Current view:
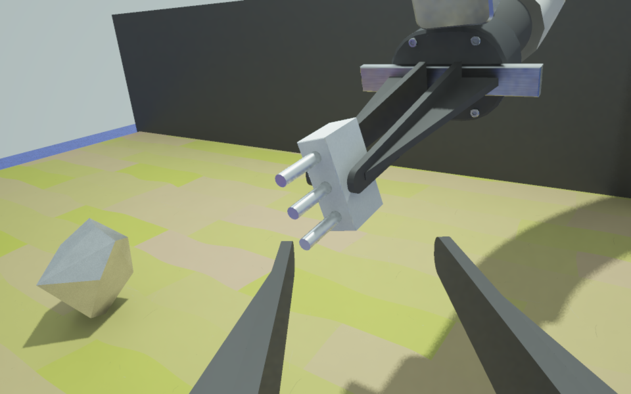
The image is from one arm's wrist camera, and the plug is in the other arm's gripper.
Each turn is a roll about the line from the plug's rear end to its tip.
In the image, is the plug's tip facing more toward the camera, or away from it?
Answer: toward

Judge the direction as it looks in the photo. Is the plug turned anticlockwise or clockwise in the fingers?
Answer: anticlockwise
